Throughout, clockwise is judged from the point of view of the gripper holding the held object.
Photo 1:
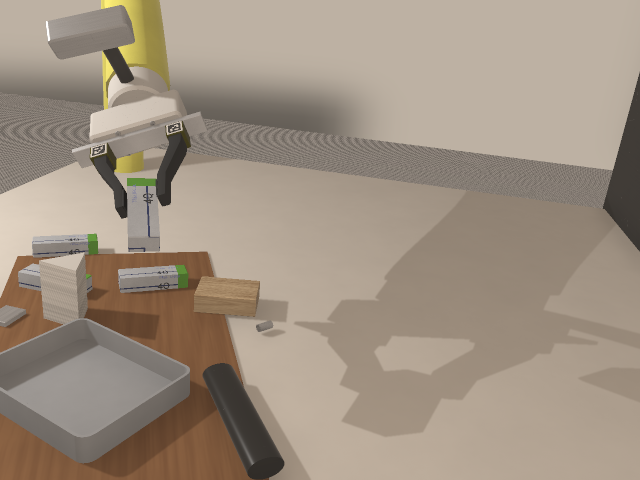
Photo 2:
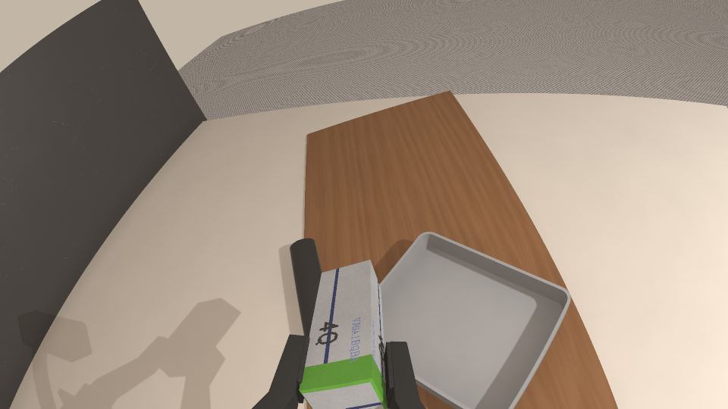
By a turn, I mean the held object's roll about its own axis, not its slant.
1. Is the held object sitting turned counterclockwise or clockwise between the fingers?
counterclockwise
